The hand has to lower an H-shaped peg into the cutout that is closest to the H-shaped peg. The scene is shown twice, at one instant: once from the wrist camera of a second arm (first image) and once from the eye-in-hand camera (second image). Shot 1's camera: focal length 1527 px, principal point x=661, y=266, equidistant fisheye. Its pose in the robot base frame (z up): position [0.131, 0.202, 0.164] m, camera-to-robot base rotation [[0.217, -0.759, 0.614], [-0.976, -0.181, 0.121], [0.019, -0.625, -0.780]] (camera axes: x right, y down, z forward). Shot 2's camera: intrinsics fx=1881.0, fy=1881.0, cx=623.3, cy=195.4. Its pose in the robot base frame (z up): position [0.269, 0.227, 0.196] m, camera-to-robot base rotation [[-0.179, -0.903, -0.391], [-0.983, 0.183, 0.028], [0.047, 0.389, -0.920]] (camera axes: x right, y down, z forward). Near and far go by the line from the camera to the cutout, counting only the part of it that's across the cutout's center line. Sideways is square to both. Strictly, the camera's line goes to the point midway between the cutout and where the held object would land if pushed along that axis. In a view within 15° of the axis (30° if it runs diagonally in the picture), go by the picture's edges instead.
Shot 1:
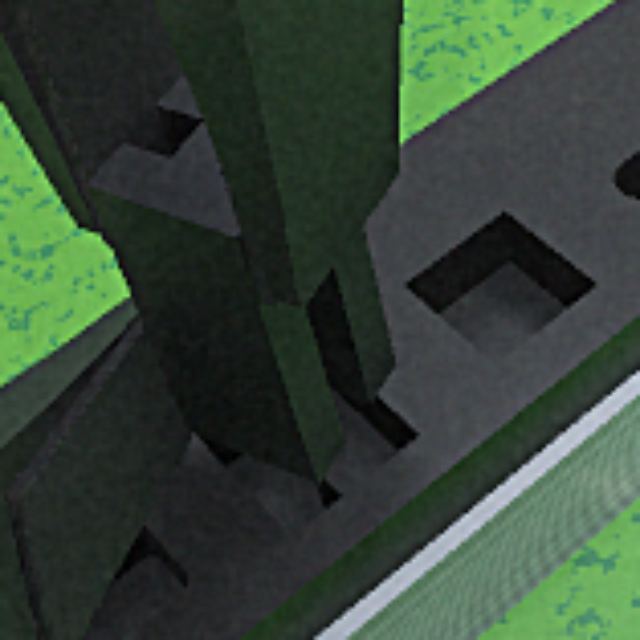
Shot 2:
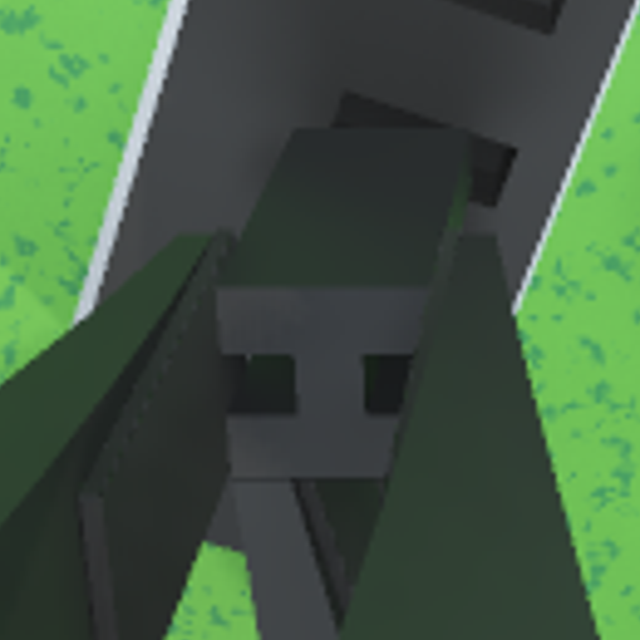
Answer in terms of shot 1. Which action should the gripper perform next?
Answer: Swing the H-shaped peg's back end 3° toward the viewer, pivoting on its tip. Roll it 21° clockwise, as seen from its back end. Shift the H-shaped peg 2 mm toward the viewer. Then push it straight in.
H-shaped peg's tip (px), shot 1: x=292, y=397
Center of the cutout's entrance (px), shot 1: x=305, y=434
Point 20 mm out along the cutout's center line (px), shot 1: x=268, y=316
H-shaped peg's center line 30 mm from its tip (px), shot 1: x=224, y=188
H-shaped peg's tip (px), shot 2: x=386, y=208
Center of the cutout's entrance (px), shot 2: x=402, y=199
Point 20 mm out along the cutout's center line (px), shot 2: x=388, y=292
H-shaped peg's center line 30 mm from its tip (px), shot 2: x=339, y=354
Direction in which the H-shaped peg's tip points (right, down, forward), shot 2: [0.00, -0.36, 0.93]
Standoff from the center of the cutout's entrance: 5 mm
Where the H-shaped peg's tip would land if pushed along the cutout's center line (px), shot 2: x=389, y=189
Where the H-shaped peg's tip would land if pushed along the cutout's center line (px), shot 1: x=300, y=422
